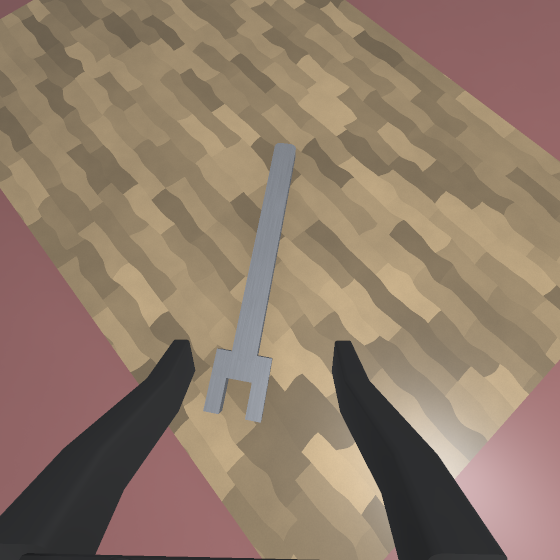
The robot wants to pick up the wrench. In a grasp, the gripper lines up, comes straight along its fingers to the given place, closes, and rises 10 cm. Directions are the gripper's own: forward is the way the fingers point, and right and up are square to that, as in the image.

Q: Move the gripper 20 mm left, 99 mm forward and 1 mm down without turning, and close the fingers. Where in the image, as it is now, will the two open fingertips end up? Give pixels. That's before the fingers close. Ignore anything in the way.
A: (207, 266) and (286, 266)

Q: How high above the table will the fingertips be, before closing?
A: 13 mm

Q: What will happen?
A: It's held firmly, and lifts cleanly.

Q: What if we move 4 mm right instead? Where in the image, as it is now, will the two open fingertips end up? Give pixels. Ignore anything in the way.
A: (201, 356) and (342, 357)

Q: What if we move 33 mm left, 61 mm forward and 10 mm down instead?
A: (173, 302) and (266, 303)
